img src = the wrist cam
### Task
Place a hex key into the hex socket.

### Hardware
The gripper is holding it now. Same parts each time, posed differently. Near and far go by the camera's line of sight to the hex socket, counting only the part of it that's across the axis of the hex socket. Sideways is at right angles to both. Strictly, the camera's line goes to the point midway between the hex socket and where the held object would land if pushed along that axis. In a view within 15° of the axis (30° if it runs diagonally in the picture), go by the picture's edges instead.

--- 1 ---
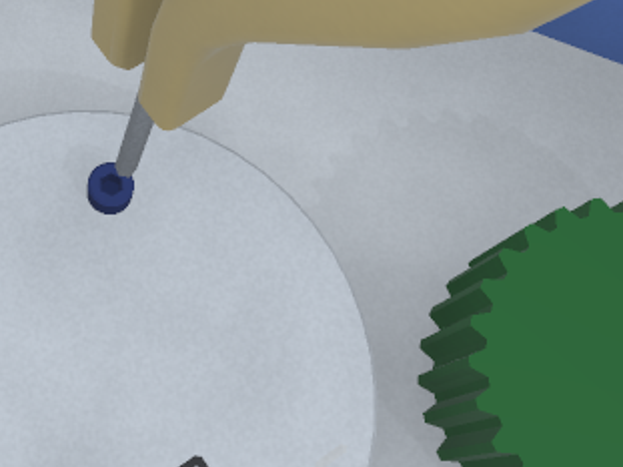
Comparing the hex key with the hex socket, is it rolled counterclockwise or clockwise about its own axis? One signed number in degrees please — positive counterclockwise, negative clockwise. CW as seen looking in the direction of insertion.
15
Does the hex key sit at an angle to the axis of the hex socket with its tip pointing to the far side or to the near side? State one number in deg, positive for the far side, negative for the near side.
-3
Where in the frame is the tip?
(125, 168)
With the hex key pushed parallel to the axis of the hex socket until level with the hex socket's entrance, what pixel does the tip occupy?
(120, 189)

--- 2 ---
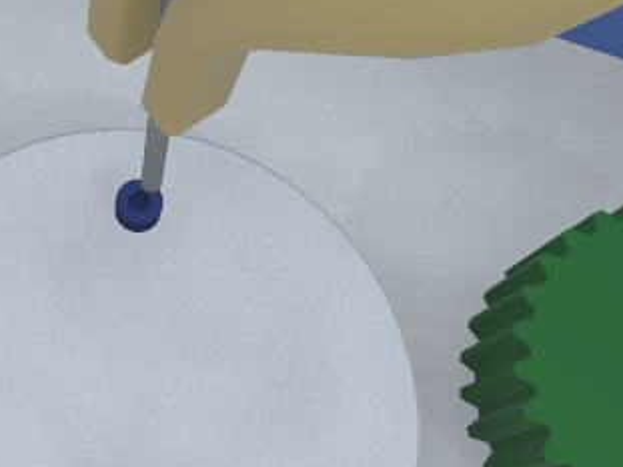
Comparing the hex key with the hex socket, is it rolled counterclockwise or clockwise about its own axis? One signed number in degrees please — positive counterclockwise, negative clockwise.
-4
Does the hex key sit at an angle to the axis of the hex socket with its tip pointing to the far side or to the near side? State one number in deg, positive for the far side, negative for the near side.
-2
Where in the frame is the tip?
(151, 183)
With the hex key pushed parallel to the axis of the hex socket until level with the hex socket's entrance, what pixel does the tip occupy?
(146, 204)

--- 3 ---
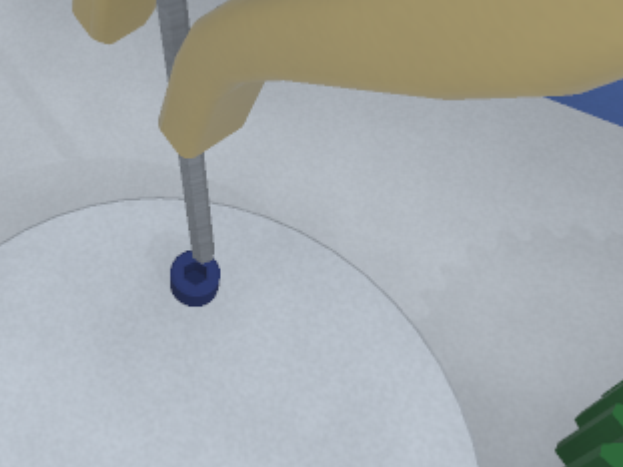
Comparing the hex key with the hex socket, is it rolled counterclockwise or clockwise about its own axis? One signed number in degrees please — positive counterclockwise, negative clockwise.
-12
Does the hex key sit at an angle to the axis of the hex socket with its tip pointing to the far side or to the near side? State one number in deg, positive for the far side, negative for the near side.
-9
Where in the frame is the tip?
(203, 254)
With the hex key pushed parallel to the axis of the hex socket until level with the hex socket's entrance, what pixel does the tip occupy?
(201, 276)

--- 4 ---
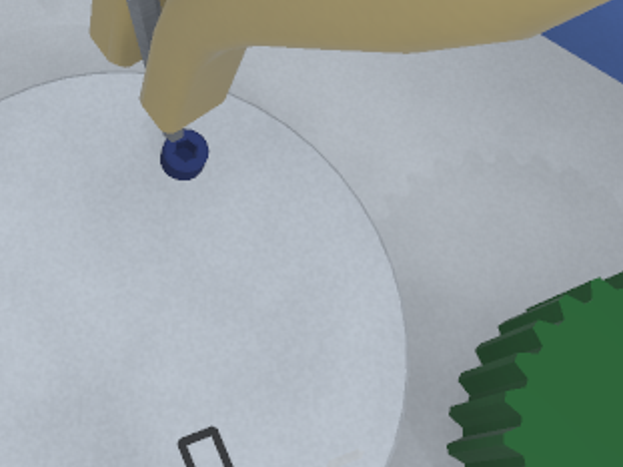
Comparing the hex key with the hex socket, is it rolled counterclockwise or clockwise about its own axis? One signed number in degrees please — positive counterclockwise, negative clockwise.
2
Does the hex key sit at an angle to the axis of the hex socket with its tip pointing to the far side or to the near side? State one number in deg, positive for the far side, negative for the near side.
9
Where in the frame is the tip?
(173, 132)
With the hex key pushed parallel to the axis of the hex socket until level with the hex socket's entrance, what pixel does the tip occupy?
(165, 157)

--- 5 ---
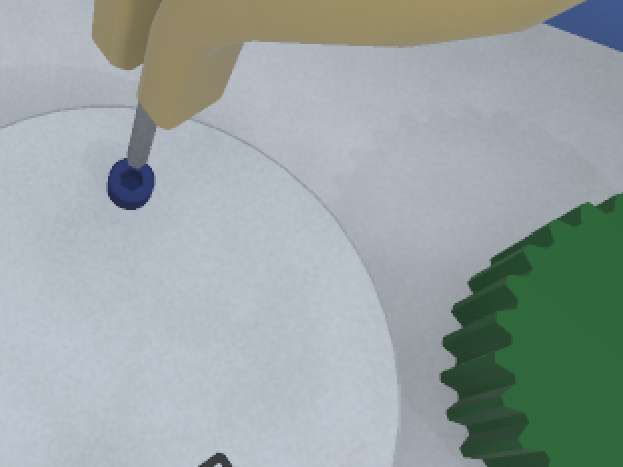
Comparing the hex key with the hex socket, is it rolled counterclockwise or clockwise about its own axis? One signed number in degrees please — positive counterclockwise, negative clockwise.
0
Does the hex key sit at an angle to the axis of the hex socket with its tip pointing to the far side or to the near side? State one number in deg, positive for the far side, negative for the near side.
0
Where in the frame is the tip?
(136, 159)
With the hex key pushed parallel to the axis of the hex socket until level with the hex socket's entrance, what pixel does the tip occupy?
(132, 179)

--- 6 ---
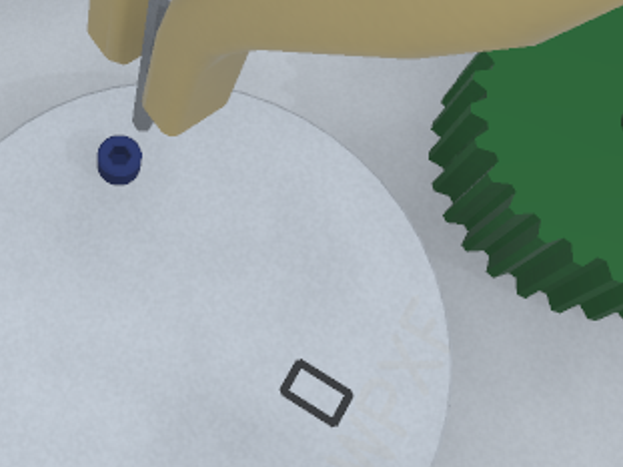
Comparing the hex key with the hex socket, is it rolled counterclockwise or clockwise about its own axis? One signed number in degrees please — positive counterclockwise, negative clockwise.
1
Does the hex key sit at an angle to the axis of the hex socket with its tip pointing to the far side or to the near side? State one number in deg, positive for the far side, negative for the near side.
10
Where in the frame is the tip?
(142, 121)
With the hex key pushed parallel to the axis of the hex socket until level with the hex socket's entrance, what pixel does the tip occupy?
(137, 159)
